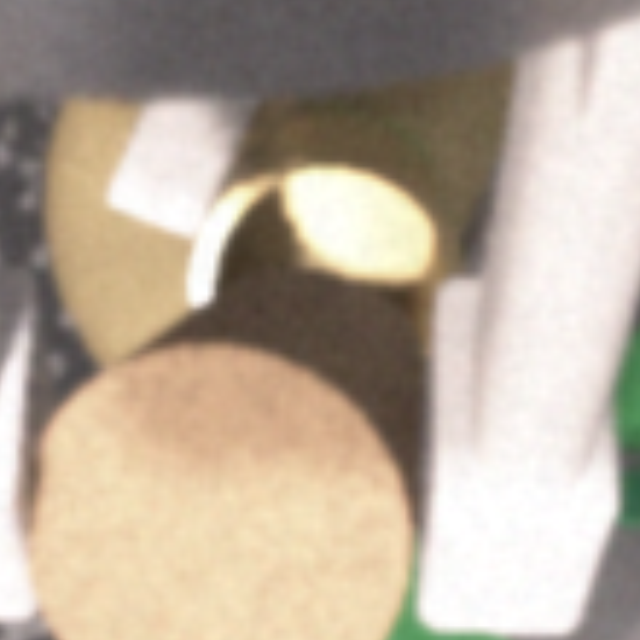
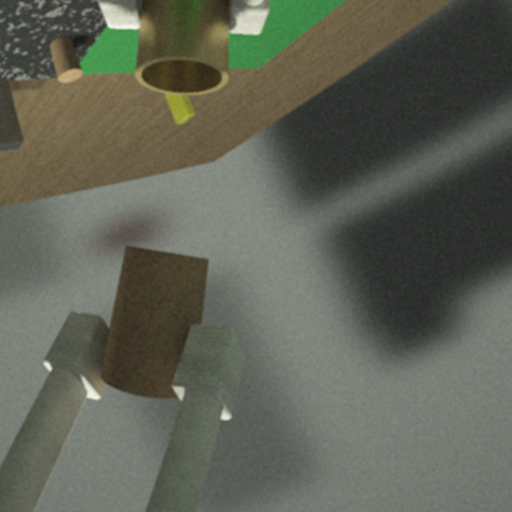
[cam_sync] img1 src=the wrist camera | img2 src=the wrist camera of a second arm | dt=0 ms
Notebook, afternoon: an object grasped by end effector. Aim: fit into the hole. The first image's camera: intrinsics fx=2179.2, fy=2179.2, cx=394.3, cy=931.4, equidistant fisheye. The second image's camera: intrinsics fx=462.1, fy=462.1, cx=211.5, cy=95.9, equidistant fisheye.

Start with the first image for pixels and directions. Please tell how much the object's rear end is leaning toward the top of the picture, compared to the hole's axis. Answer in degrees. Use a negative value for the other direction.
0
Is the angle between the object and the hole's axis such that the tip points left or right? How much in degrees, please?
8° right
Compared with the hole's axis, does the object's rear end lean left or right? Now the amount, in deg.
8° left
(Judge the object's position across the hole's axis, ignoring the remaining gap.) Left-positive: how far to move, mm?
-2.3 mm
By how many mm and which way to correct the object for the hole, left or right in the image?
2.3 mm right
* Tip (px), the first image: (298, 404)
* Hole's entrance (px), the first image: (328, 287)
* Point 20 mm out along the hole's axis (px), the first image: (328, 326)
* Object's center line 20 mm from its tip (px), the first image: (257, 469)
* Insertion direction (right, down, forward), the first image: [-0.03, -0.46, 0.89]
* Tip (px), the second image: (167, 252)
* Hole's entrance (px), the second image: (181, 77)
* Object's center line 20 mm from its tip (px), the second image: (156, 324)
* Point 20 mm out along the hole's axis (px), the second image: (178, 142)
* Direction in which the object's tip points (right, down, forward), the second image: [0.14, -0.93, 0.33]
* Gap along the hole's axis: 50.7 mm
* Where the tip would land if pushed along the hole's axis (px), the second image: (174, 78)
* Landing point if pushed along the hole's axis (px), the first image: (306, 287)
